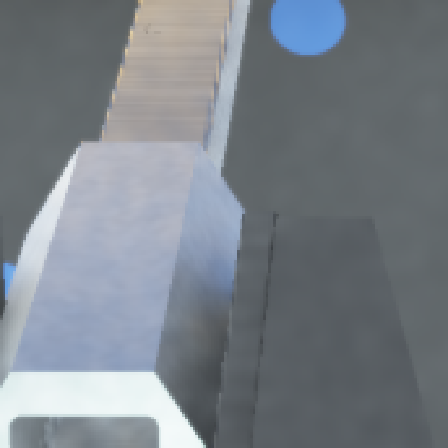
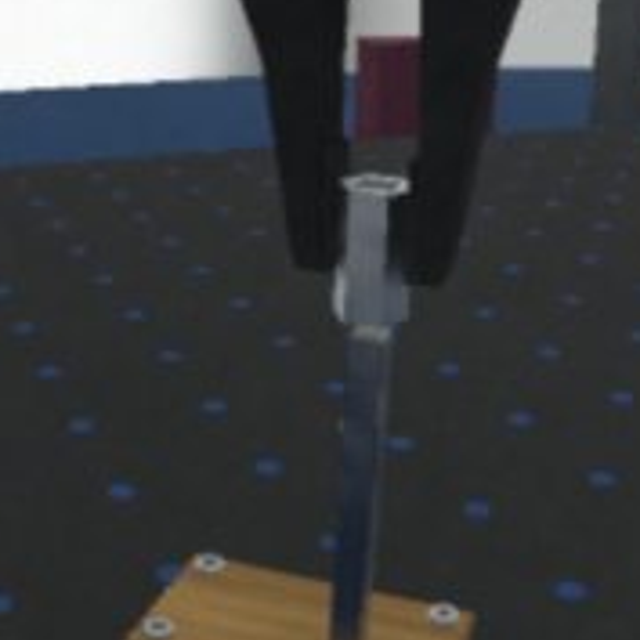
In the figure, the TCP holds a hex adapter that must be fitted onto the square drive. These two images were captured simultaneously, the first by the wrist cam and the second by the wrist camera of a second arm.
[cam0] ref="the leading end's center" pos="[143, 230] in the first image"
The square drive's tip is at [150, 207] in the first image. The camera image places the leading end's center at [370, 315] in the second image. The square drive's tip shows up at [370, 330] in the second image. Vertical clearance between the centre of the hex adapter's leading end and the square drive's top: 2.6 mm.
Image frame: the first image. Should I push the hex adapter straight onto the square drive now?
Yes. It's lined up and straight, so push it straight on.
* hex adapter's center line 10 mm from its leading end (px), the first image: [121, 328]
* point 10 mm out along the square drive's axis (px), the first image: [129, 301]
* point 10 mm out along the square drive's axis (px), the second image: [373, 273]
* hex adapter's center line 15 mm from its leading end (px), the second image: [375, 230]
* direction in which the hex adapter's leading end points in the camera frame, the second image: [-0.01, 0.95, 0.30]
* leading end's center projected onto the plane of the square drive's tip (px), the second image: [369, 330]
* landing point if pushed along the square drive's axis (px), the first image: [149, 208]
